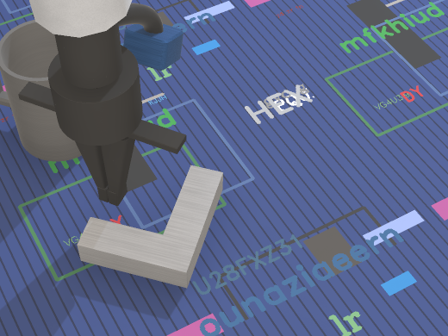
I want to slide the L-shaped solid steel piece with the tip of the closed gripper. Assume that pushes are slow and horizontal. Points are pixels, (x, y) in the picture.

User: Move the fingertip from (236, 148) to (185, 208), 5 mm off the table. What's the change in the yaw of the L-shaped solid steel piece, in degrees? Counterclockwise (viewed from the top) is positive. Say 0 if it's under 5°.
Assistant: 0
